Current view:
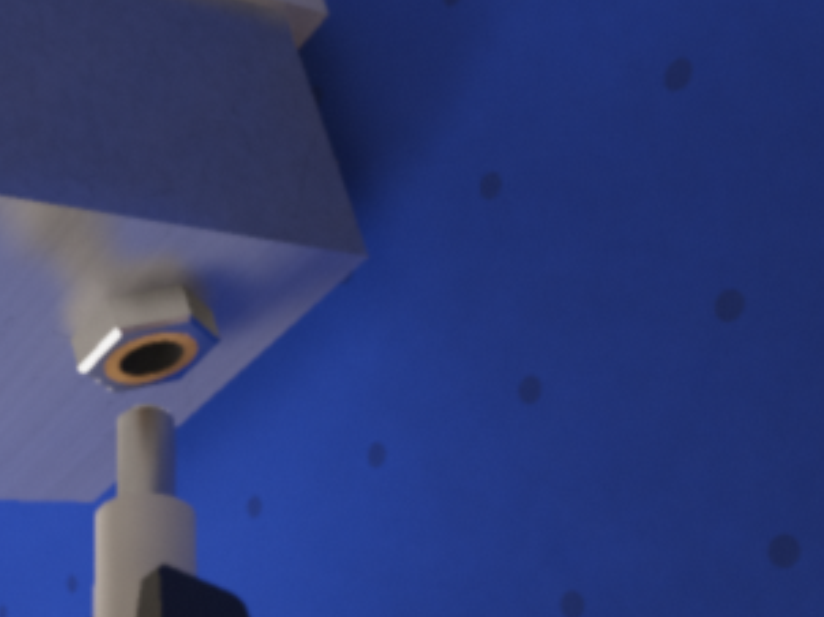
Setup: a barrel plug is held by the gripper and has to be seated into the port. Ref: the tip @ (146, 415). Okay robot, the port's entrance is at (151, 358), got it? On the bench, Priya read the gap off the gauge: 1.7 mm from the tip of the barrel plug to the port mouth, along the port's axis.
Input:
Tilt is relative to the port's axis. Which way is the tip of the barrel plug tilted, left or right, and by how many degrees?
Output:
Right, 13 degrees
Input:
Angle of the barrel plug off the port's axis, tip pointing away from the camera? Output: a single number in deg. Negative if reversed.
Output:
8
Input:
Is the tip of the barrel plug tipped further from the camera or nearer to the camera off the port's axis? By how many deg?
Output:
further, 8 degrees
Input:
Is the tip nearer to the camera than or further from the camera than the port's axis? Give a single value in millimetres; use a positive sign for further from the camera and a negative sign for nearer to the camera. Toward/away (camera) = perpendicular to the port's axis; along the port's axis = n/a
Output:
7.6
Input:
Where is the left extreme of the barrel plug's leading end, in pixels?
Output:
(126, 416)
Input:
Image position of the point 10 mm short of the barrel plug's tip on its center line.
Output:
(146, 507)
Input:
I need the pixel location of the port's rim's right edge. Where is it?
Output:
(184, 348)
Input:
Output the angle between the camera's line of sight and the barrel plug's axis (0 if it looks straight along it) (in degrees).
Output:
58 degrees
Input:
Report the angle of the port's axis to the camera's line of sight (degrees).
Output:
63 degrees
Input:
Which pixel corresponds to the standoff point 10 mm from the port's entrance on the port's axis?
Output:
(178, 456)
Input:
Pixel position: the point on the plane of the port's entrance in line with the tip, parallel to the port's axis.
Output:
(142, 399)
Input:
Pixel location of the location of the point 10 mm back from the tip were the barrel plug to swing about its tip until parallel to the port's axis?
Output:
(172, 509)
